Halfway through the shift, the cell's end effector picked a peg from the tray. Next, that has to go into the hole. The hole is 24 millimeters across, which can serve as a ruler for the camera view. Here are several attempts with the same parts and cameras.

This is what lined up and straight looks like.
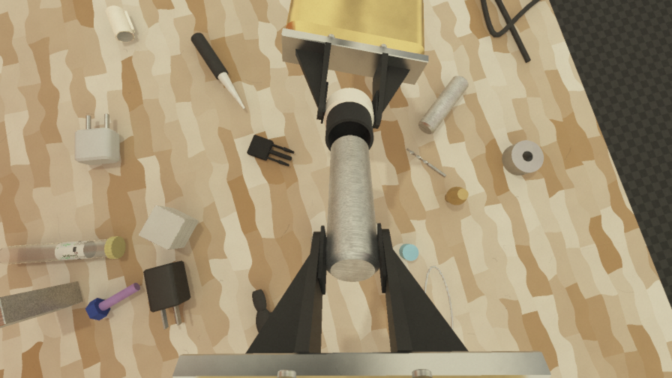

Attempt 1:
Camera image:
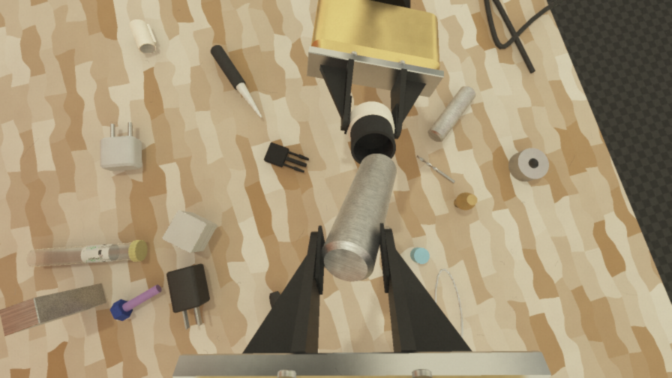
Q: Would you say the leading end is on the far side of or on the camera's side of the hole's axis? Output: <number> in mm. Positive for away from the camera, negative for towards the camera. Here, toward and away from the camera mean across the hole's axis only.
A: -1
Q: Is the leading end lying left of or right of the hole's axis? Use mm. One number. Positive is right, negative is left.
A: +2
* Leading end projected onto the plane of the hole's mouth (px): (375,148)
